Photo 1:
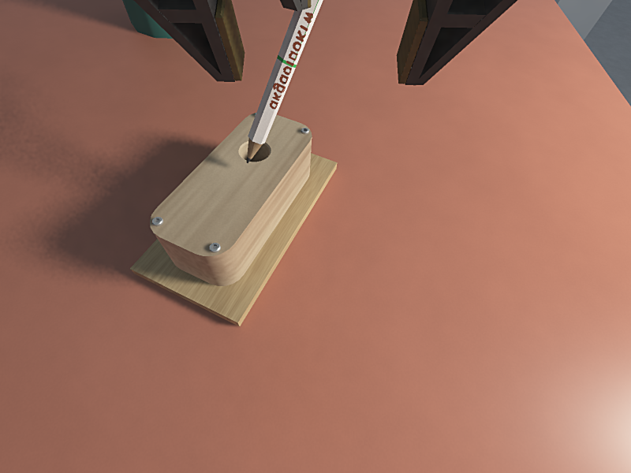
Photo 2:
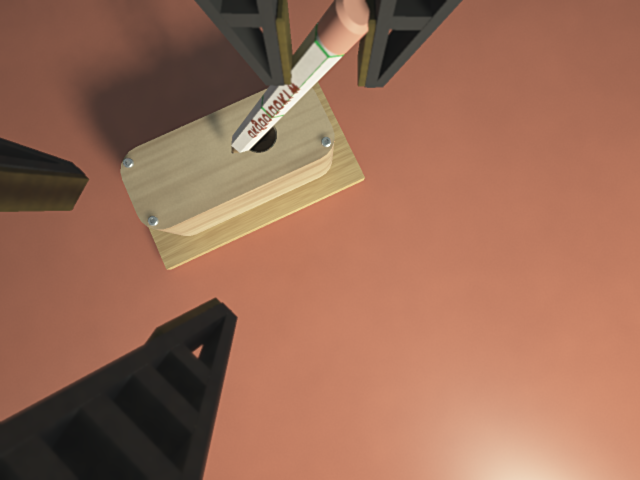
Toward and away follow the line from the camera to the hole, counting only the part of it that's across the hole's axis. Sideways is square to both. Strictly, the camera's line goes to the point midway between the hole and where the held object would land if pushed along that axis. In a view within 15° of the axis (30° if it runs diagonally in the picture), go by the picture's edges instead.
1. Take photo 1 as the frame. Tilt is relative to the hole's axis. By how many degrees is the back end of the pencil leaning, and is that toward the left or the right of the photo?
27°, toward the right.
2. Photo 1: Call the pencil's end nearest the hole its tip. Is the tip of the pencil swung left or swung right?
It's swung left.
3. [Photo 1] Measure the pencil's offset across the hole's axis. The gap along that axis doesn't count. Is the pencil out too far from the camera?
No
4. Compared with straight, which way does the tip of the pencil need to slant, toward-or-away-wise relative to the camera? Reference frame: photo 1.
Away from the camera
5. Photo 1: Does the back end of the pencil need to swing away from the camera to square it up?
No
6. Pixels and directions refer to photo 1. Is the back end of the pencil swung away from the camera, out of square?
Yes
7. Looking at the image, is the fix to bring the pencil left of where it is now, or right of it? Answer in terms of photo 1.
The fix is to bring it right.
